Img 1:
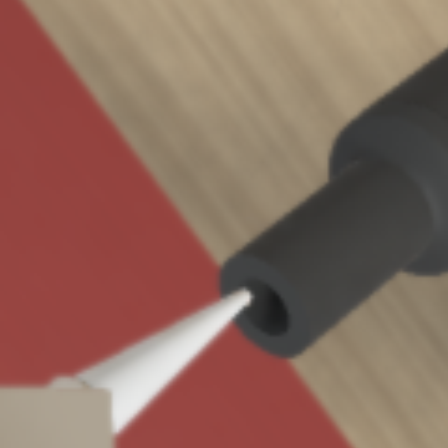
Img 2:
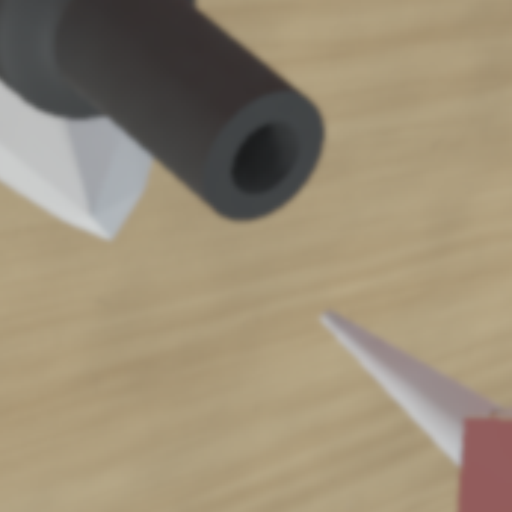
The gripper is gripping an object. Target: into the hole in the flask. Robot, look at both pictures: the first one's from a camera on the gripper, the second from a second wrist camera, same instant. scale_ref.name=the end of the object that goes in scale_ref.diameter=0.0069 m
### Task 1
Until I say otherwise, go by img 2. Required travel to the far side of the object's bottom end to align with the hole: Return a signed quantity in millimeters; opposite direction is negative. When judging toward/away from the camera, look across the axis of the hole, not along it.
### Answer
-10.3
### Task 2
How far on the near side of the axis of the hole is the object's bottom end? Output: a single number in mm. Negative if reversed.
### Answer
-10.3
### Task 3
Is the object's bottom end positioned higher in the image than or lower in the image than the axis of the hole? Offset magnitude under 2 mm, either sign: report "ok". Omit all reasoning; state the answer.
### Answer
Lower
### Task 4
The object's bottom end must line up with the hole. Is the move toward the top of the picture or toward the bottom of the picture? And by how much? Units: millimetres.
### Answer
7.6 mm up
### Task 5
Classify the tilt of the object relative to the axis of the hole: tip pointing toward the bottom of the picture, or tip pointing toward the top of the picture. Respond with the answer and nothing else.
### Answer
Down
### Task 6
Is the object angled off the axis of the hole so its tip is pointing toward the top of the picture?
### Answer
No
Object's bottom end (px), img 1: (246, 295)
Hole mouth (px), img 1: (263, 307)
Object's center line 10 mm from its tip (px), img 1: (176, 345)
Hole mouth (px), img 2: (266, 158)
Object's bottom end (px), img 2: (326, 315)
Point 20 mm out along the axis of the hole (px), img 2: (410, 279)
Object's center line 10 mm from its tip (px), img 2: (398, 371)
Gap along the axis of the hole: 9.3 mm
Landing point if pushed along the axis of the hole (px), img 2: (266, 262)
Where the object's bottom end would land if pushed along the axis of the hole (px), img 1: (304, 249)
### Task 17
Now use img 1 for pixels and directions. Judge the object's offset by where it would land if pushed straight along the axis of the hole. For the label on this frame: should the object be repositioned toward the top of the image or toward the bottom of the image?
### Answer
Bottom
